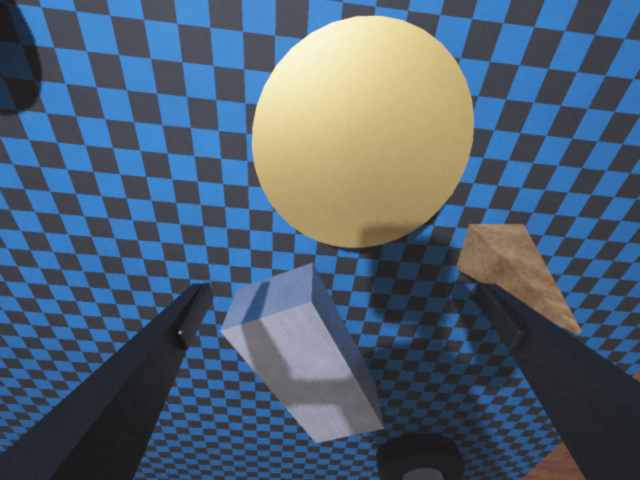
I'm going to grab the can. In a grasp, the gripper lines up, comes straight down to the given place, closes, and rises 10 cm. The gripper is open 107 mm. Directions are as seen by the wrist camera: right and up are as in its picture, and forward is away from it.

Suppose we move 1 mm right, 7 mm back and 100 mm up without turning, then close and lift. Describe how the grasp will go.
It slips out as the fingers close.

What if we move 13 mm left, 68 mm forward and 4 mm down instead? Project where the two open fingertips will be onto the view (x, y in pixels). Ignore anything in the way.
[233, 276] and [395, 276]

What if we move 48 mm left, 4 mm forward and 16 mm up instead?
[102, 251] and [356, 251]

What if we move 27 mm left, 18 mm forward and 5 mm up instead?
[171, 272] and [396, 272]

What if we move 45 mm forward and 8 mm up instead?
[243, 261] and [429, 261]
